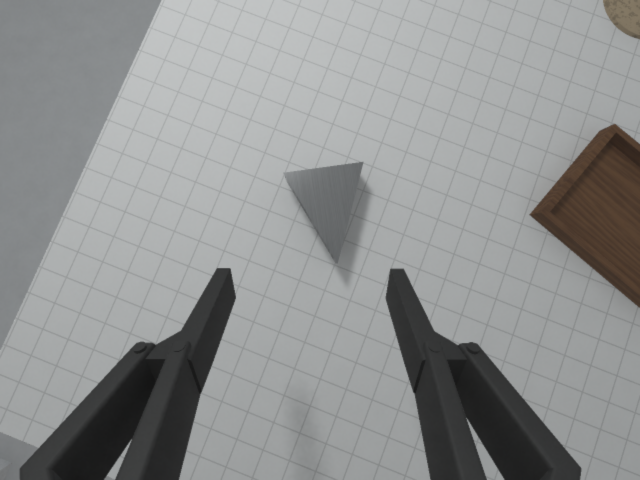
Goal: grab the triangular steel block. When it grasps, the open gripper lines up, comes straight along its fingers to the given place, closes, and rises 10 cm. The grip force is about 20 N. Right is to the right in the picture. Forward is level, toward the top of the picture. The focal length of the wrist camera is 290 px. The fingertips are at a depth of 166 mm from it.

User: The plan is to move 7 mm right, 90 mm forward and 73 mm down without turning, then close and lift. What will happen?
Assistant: The fingers miss it, and close on air.

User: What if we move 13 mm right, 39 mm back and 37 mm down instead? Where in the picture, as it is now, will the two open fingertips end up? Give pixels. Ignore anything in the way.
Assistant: (267, 336) and (395, 336)

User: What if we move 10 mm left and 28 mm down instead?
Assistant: (230, 280) and (362, 280)
